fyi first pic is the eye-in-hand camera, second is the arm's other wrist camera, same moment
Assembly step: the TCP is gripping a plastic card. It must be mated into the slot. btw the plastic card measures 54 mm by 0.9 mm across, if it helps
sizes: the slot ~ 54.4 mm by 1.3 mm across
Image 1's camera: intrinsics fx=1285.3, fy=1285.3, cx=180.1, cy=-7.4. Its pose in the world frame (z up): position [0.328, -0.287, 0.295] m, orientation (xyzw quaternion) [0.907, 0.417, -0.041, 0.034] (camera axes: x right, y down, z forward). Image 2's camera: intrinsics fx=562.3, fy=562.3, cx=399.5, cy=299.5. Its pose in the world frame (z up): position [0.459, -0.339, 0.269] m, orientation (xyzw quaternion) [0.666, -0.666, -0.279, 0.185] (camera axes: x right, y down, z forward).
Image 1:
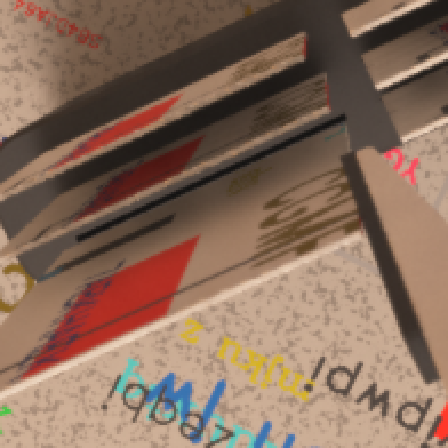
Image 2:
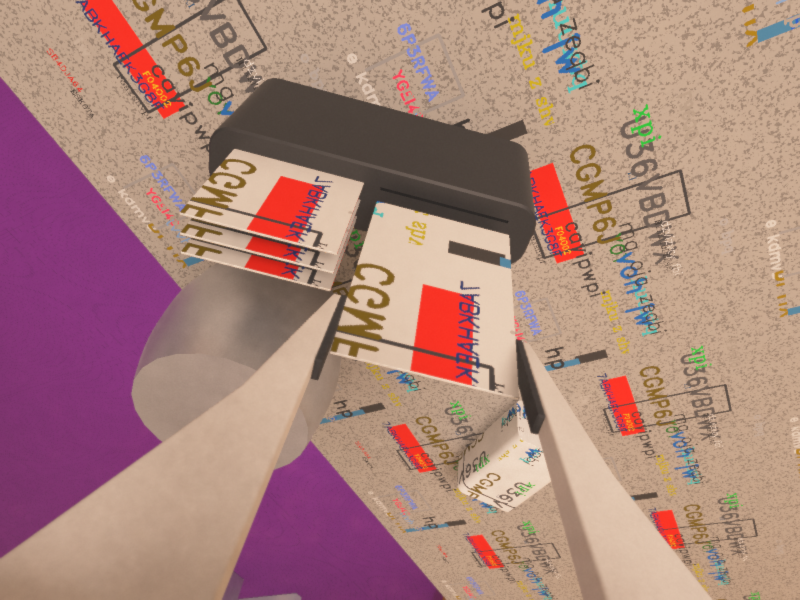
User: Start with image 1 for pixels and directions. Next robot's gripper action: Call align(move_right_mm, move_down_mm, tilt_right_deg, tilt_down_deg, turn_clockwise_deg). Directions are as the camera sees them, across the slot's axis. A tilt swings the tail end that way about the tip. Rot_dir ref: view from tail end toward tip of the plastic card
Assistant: align(0.1, -0.1, 0, 0, 0)
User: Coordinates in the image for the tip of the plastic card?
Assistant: [203, 189]
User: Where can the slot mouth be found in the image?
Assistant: [209, 178]
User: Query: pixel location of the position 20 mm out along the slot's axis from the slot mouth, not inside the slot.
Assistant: [199, 199]
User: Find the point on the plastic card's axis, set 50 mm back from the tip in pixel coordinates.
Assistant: [170, 257]
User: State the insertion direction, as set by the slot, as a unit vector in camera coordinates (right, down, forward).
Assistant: [0.10, -0.03, 0.99]
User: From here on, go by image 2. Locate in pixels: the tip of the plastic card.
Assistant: [443, 218]
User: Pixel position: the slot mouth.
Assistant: [444, 205]
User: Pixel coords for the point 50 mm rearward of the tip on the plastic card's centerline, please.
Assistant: [434, 296]
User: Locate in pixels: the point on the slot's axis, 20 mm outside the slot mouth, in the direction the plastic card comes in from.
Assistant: [441, 230]
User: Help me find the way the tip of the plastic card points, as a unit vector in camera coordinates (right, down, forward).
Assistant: [0.12, -0.62, 0.78]
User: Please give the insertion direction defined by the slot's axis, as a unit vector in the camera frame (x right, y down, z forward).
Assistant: [0.12, -0.62, 0.78]
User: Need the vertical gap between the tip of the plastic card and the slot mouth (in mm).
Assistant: 10.8 mm
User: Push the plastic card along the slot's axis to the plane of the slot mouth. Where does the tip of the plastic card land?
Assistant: [444, 205]
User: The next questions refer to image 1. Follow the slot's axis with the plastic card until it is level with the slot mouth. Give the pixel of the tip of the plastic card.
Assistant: [208, 179]
